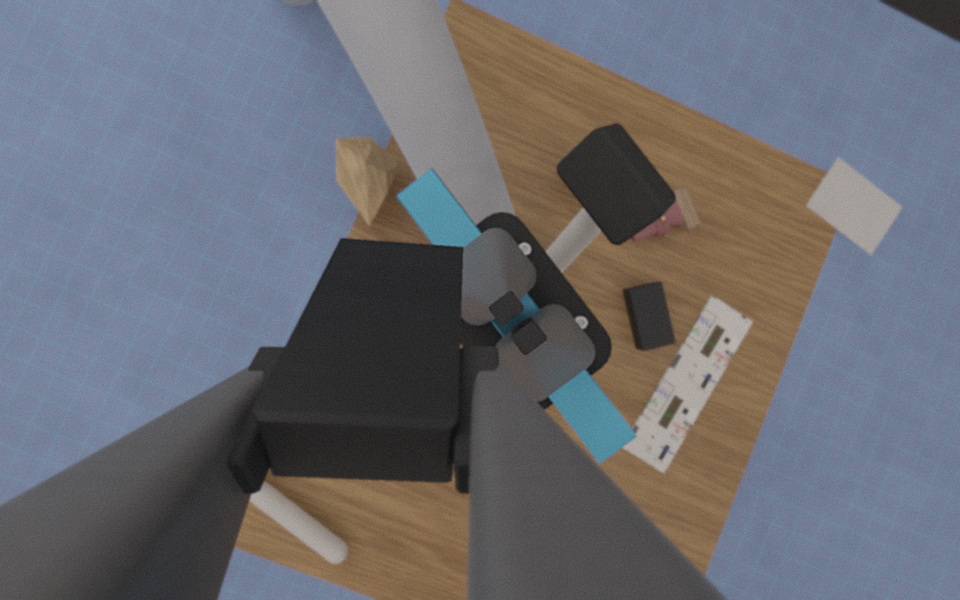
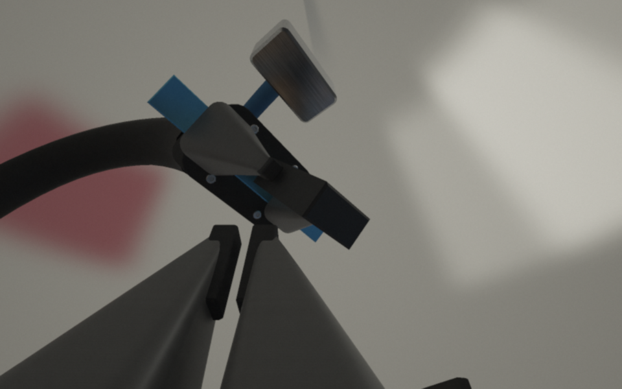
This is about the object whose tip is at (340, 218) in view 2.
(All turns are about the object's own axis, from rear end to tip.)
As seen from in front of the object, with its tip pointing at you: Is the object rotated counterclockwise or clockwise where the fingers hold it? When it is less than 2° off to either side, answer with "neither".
counterclockwise
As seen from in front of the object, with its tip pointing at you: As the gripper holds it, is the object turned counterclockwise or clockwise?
counterclockwise
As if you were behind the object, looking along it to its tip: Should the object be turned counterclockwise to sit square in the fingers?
yes
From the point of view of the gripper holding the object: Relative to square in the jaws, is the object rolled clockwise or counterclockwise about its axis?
clockwise
